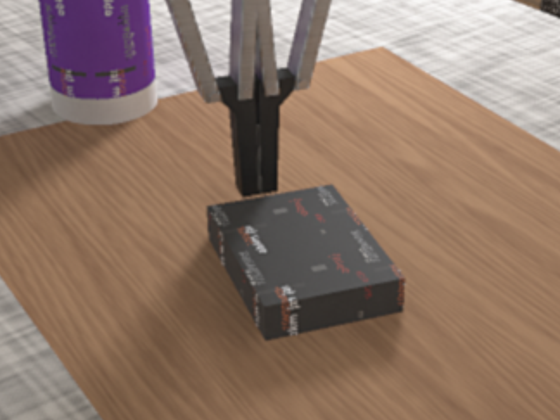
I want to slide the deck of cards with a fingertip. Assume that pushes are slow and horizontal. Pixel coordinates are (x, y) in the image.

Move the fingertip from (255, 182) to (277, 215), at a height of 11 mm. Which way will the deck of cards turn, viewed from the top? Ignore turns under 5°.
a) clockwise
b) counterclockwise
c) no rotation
c
